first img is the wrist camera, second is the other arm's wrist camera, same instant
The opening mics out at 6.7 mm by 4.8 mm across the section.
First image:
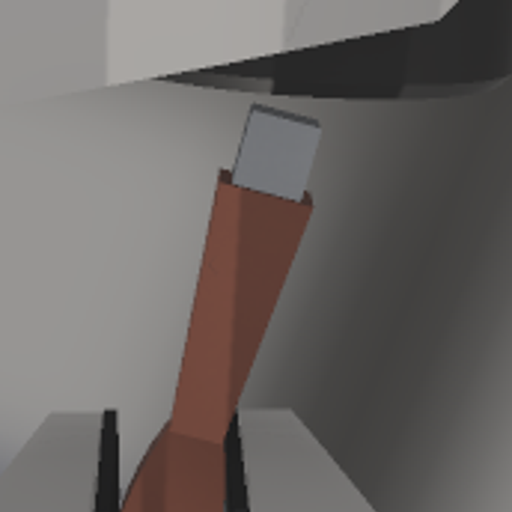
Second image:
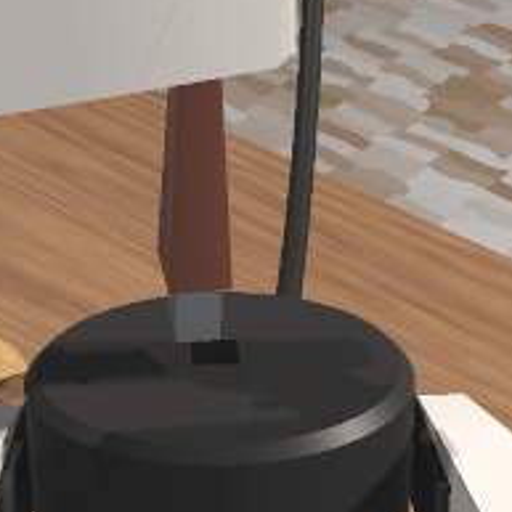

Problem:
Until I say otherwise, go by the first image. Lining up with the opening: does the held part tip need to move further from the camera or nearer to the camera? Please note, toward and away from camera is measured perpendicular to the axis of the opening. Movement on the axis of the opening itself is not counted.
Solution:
further

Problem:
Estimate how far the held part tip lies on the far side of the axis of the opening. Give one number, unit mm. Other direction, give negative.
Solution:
-2

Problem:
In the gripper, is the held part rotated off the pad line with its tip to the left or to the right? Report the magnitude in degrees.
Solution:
15.8° right

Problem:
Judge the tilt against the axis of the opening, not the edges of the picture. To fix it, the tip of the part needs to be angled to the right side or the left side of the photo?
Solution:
It needs to be angled to the left side.
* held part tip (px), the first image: (286, 115)
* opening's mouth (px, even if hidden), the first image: (318, 65)
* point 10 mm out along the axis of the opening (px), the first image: (308, 174)
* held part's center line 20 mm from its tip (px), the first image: (227, 322)
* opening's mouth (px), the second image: (213, 350)
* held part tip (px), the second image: (193, 324)
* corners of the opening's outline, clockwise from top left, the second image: (189, 338), (234, 337), (237, 363), (190, 364)
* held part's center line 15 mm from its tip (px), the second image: (194, 196)
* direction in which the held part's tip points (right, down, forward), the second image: [-0.03, 0.80, 0.60]
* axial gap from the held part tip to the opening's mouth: 4 mm
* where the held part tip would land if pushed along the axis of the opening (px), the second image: (194, 362)
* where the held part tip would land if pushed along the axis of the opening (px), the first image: (290, 67)
